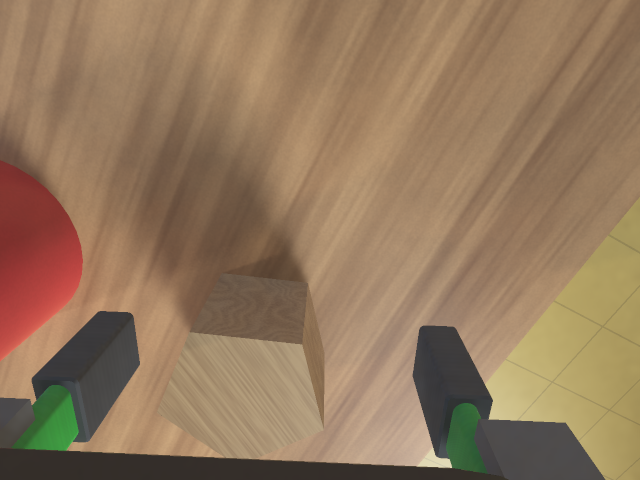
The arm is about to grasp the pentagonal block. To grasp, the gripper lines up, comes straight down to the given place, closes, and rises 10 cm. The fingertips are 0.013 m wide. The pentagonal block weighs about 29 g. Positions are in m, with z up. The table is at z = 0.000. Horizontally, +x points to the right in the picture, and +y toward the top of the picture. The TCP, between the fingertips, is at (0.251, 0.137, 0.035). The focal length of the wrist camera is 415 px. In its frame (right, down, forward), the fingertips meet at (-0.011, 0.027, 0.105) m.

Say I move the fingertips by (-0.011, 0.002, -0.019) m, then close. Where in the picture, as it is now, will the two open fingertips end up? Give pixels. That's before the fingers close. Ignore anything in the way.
(126, 293) and (364, 304)

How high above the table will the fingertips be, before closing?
0.015 m

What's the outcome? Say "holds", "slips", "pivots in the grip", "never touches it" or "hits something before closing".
holds

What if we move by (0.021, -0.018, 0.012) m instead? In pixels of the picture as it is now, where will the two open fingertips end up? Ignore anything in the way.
(216, 433) and (507, 446)

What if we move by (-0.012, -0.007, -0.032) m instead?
(146, 299) and (357, 309)

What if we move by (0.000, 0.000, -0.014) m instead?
(158, 311) and (405, 322)
